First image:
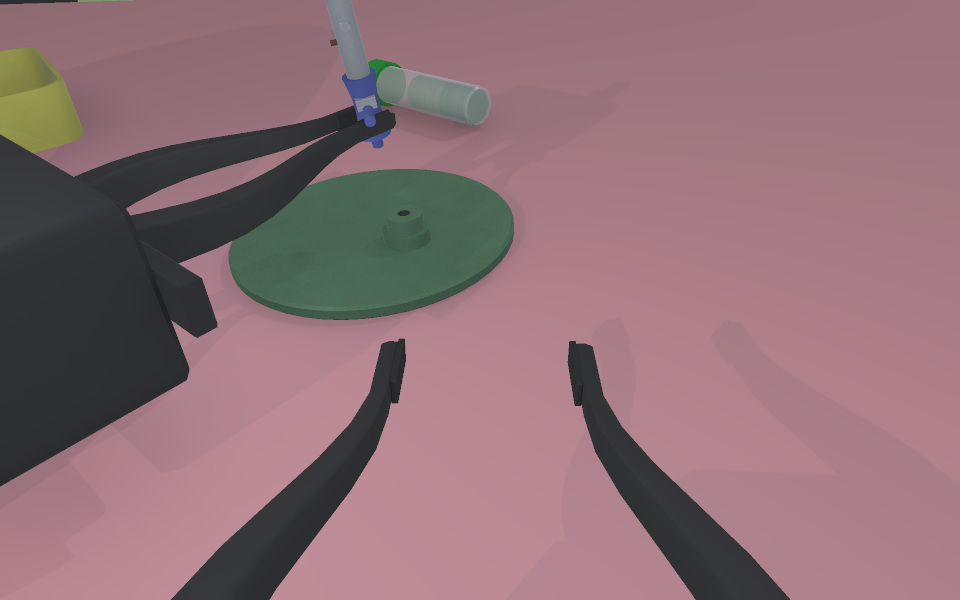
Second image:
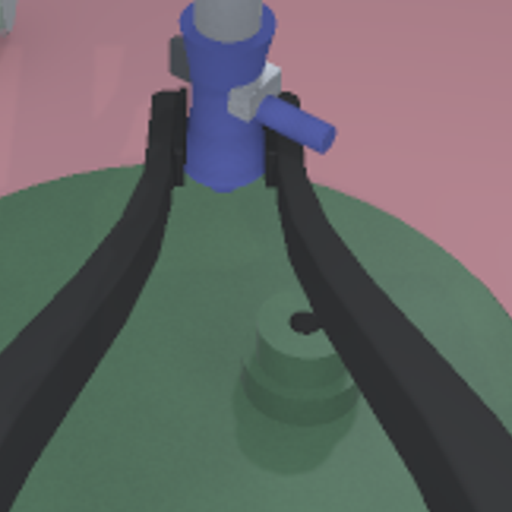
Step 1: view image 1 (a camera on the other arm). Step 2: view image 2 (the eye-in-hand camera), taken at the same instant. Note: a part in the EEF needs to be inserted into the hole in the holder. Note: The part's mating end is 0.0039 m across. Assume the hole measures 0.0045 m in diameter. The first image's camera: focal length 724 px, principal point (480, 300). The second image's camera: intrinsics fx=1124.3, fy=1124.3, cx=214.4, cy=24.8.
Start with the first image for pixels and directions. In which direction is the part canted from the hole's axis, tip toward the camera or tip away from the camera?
Away
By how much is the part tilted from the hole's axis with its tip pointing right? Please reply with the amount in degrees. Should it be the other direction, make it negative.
6
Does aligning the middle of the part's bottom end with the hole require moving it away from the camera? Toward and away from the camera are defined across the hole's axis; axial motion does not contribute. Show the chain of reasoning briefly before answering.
The first image: tip at (378, 146), hole at (403, 213)
The second image: tip at (223, 183), hole at (305, 322)
Let g be the gap along the axis, d the offset away from the first image's camera, and s the offset to the right in the first image
s ≈ -5.5 mm
In the first image it looks 24.9 mm out along the axis: 0.89 g + 0.45 d + 0.01 s = 24.9
In the second image it looks -12.2 mm across the axis (right is positive): -0.85 d + 0.53 s = -12.2
Solving: g = 22.5 mm, d = 10.9 mm
Final answer: No
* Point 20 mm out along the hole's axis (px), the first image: (396, 162)
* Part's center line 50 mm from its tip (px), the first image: (339, 5)
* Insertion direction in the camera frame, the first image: [0.07, 0.82, 0.56]
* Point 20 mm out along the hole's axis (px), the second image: (313, 210)
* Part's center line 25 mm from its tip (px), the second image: (227, 35)
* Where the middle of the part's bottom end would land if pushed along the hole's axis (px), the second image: (220, 308)
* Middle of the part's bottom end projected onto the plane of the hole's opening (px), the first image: (387, 202)
